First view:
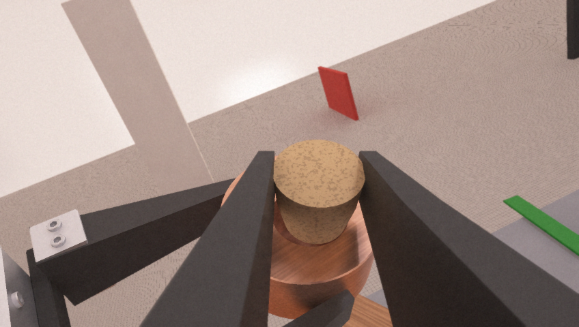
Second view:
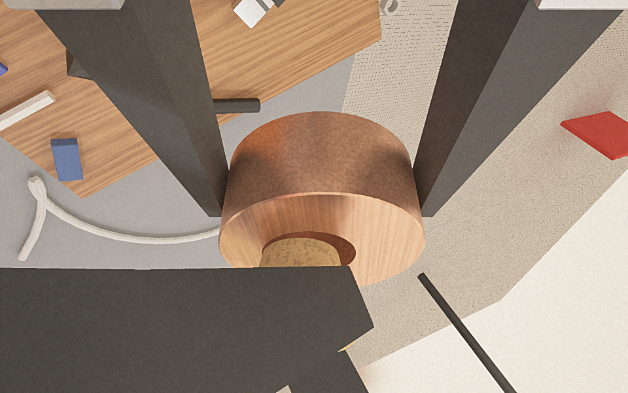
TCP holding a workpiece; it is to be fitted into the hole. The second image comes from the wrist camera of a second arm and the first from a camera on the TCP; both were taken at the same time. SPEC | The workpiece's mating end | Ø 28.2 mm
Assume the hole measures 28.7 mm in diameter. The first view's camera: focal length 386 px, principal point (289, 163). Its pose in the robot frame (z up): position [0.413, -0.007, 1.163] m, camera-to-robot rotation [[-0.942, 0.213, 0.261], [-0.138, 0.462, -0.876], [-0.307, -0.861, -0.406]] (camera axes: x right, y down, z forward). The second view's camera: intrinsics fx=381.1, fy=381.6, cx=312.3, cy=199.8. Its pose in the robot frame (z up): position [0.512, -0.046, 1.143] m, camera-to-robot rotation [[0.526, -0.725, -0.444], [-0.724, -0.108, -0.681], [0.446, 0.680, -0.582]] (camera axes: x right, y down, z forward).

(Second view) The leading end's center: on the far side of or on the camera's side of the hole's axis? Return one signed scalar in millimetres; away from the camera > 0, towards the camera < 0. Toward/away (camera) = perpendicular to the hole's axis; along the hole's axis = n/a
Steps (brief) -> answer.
The second view: leading end at (300, 256), hole at (308, 255)
The first view: leading end at (314, 217), hole at (310, 213)
Let g be the gap along the axis, d the offset away from the second view's camera, and s the offset to the right in the second view
s ≈ -2.5 mm
In the second view it looks 0.5 mm out along the axis: 0.89 g + 0.45 d + 0.01 s = 0.5
In the first view it looks 1.9 mm across the axis (right is positive): 0.81 d - 0.59 s = 1.9
Solving: g = 0.3 mm, d = 0.5 mm
Answer: 0.5
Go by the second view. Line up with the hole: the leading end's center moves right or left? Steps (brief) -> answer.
Leading end at (300, 256), hole at (308, 255)
Gap along the axis ≈ 0.3 mm
Pushed straight in, it lands at (300, 255)
Its miss has a component of 8.2 px left
Scale that way ≈ 3.27 px/mm
Offset = 8.2 / 3.27 = 2.5 mm
Answer: right
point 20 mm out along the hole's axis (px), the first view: (312, 177)
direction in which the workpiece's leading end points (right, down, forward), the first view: [0.00, 0.70, 0.72]
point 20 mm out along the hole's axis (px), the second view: (308, 320)
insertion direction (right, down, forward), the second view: [0.00, -0.82, 0.57]
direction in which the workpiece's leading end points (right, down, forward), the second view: [0.00, -0.82, 0.58]
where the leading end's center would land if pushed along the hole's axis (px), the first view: (314, 217)
